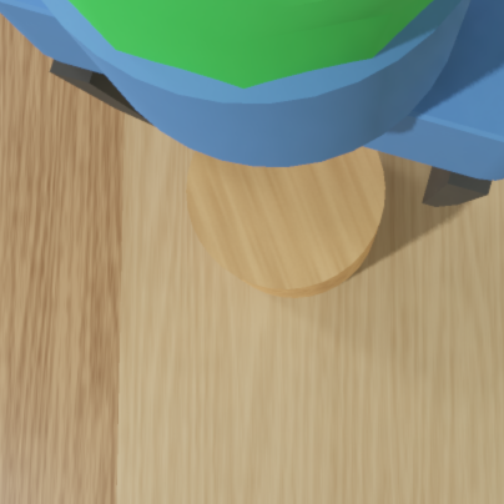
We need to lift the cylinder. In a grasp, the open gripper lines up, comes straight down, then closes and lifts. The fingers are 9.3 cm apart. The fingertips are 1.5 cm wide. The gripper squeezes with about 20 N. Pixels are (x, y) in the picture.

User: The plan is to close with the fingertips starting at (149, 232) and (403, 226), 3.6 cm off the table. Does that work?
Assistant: Yes.
